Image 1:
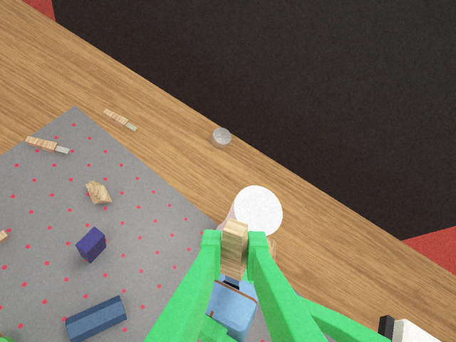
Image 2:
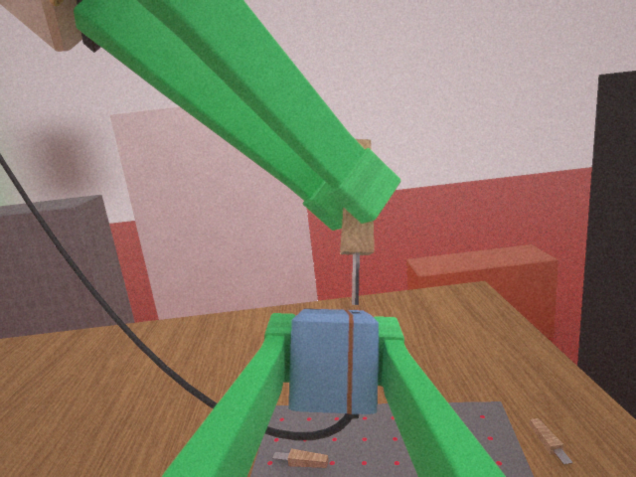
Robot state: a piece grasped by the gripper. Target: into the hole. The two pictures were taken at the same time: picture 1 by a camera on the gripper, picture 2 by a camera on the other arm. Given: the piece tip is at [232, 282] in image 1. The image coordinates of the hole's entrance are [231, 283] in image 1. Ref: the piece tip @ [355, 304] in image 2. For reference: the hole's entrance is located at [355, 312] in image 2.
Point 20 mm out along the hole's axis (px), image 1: [232, 268]
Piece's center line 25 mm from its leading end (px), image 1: [233, 262]
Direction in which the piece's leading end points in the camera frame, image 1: [-0.01, 0.69, 0.72]
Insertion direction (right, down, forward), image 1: [-0.01, 0.69, 0.72]
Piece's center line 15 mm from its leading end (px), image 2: [356, 262]
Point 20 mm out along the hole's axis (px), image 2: [357, 255]
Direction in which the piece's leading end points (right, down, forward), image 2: [-0.03, 0.99, -0.12]
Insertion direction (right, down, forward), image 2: [-0.03, 0.99, -0.12]
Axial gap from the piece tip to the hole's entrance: 2.7 mm
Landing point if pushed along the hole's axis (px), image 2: [355, 312]
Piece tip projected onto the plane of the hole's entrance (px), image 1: [232, 284]
